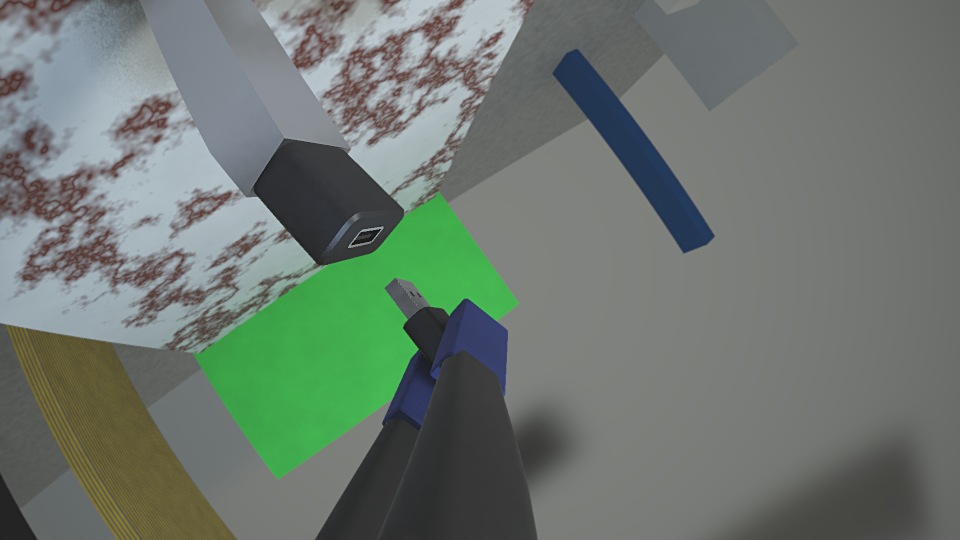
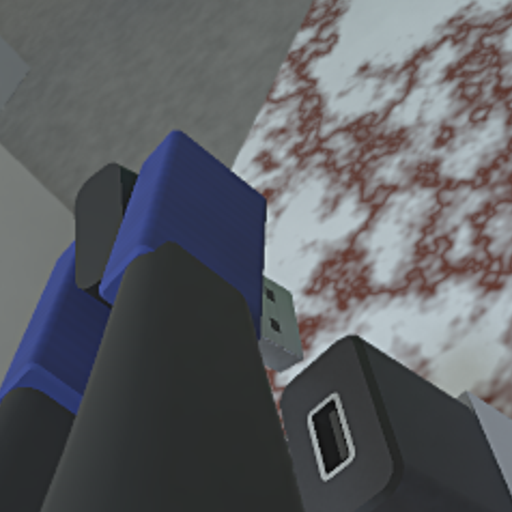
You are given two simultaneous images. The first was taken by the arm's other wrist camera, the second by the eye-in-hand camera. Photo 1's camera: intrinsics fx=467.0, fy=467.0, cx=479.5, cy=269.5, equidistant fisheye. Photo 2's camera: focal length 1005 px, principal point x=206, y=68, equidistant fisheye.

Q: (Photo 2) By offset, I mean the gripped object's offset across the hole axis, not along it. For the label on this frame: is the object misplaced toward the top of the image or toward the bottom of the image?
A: Top

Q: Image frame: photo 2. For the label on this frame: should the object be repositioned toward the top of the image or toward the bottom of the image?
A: Bottom

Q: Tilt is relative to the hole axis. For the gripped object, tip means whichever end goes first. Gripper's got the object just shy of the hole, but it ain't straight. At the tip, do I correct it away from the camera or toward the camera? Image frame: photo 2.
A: Toward

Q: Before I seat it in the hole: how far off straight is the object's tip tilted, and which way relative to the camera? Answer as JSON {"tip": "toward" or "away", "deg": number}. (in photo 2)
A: {"tip": "away", "deg": 11}

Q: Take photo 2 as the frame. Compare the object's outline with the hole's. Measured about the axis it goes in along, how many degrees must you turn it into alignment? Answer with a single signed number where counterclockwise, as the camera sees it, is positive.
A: +11 degrees

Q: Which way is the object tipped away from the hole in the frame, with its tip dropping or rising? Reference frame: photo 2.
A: rising

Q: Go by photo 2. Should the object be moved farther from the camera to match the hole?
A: No

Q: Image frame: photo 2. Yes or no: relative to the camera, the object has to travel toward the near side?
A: Yes

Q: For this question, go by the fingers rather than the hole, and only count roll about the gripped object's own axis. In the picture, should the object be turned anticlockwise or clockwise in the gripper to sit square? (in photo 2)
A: anticlockwise

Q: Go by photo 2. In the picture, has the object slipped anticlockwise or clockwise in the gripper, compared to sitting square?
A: clockwise

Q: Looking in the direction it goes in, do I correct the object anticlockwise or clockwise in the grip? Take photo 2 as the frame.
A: anticlockwise
